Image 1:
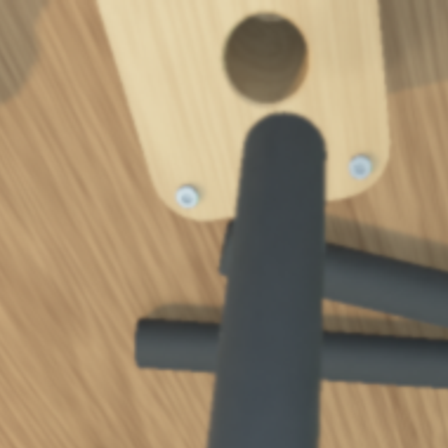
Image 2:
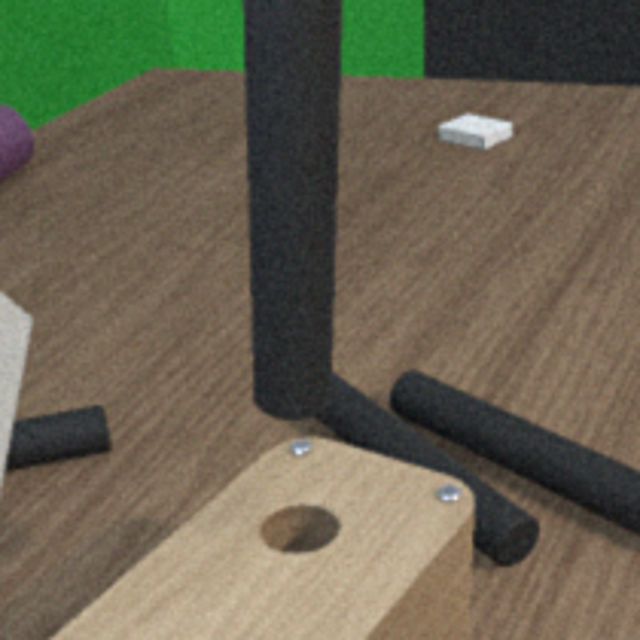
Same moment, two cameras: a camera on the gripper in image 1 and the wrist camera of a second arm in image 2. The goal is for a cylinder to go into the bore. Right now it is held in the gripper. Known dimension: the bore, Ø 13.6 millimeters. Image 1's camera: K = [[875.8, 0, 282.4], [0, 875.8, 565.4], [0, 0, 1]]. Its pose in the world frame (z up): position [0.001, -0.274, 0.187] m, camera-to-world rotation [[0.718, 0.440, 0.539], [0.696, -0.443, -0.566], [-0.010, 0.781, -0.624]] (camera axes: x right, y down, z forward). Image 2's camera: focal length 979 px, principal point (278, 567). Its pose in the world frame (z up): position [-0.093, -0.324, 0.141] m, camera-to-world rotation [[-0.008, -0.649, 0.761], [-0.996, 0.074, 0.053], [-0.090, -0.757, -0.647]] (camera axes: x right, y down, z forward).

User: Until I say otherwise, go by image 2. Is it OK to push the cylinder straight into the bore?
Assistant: No. Tilt the cylinder's tail end 4.8° to the left, pivoting on its tip. Move the cylinder 0.8 mm to the left and 4.9 mm nearer to the camera. Then push it straight in.
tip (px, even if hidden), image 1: (284, 150)
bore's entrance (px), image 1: (266, 61)
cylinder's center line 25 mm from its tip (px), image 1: (277, 257)
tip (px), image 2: (292, 403)
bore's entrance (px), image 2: (299, 526)
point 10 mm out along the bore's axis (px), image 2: (294, 478)
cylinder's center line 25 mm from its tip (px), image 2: (292, 250)
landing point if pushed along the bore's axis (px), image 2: (302, 508)
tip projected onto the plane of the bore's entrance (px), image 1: (286, 86)
